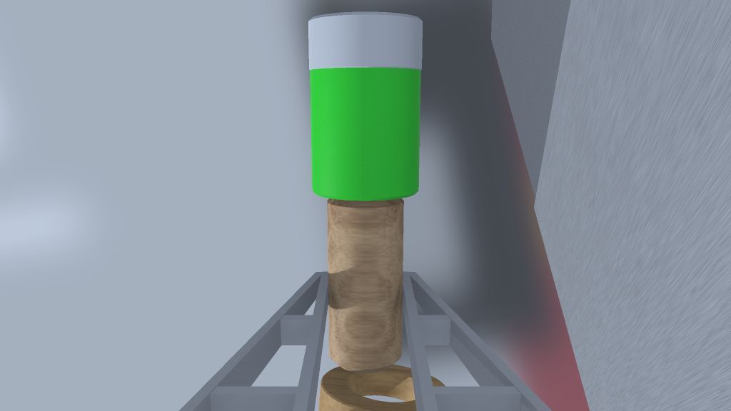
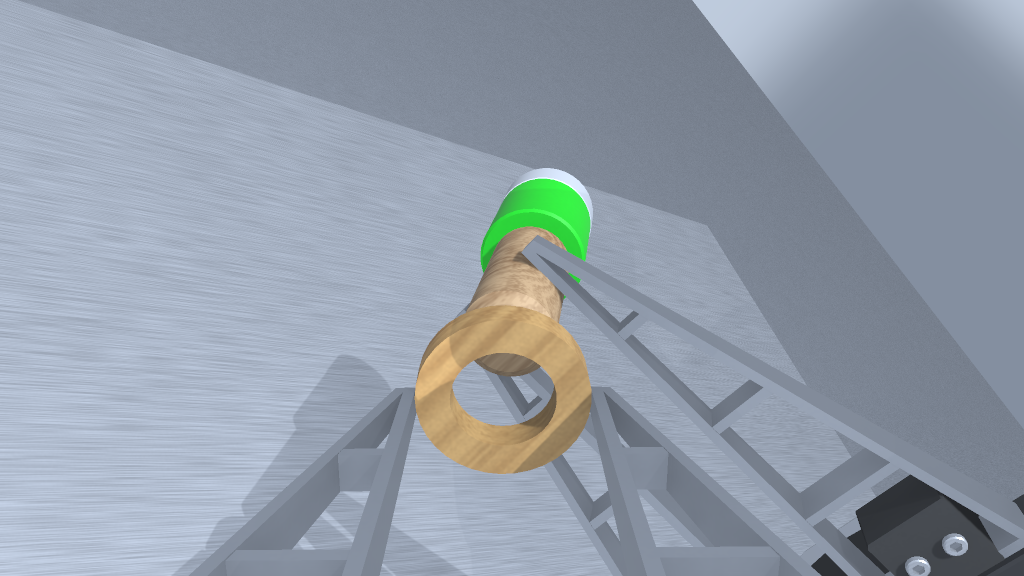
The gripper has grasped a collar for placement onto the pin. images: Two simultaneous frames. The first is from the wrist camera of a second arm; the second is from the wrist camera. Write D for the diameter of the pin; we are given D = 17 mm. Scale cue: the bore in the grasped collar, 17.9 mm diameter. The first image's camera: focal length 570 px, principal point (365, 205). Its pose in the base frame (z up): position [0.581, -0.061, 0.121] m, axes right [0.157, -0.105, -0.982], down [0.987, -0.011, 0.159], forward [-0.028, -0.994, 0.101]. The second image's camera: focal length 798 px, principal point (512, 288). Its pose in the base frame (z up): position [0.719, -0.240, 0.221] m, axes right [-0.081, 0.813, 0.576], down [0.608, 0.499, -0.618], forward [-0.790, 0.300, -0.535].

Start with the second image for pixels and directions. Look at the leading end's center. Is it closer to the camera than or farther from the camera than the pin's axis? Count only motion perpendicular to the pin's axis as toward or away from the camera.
farther
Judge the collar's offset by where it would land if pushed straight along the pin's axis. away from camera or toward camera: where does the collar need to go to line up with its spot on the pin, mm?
toward camera, 6.0 mm
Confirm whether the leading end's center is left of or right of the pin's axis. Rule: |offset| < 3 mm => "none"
none
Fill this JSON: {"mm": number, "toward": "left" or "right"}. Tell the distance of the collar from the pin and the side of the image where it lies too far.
{"mm": 1.7, "toward": "right"}
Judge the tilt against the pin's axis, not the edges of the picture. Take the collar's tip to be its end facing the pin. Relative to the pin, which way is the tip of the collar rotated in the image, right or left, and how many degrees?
Left, 8.2 degrees
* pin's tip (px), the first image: (365, 360)
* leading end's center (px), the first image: (385, 385)
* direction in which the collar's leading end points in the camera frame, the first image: [0.10, -0.99, -0.07]
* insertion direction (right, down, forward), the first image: [0.00, -0.98, -0.18]
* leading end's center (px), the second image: (503, 382)
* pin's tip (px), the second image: (506, 339)
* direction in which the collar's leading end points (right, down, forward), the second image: [-0.01, -0.39, 0.92]
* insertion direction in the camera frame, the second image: [0.14, -0.38, 0.91]
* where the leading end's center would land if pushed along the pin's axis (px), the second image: (506, 370)
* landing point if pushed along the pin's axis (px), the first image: (385, 368)
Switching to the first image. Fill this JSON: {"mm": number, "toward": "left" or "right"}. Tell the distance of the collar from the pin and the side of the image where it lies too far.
{"mm": 4.7, "toward": "right"}
